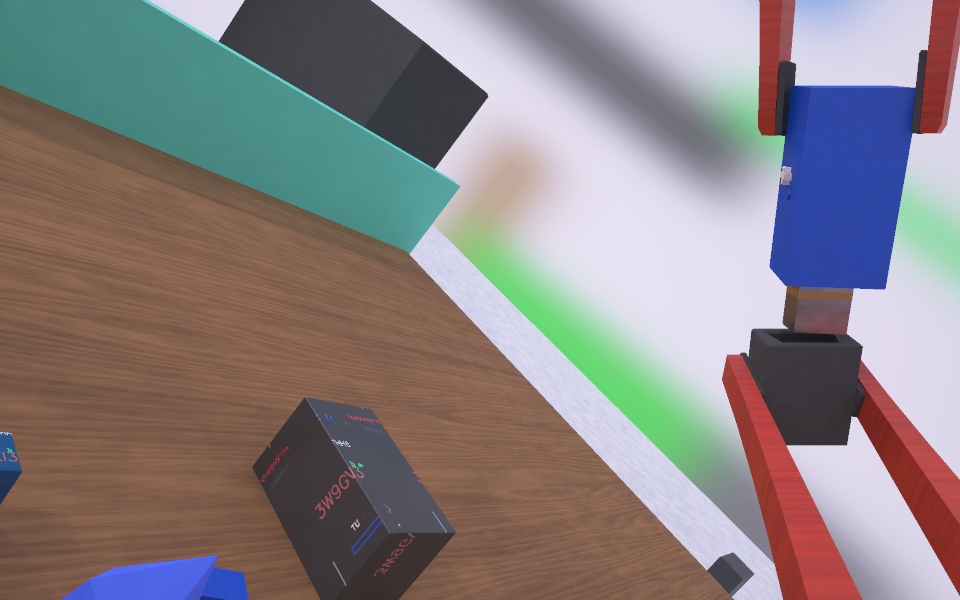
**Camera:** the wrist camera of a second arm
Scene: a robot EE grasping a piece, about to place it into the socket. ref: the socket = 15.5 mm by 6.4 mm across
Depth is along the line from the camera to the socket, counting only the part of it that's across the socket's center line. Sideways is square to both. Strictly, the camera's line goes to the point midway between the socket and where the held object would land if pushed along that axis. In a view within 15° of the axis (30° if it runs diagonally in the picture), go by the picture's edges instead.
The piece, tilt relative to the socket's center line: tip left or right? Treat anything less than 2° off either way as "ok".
ok
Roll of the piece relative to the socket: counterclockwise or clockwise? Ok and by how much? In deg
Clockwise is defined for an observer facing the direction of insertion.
7° clockwise
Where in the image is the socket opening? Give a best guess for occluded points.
(805, 336)
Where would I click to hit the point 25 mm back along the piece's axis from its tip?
(833, 217)
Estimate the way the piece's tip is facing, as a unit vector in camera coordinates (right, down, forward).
[0.00, 0.95, 0.31]
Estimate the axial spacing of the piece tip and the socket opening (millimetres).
1.3
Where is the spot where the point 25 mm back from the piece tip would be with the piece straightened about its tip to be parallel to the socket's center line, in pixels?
(832, 217)
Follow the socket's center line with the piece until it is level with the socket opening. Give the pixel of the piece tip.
(815, 335)
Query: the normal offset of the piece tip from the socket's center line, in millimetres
2.3
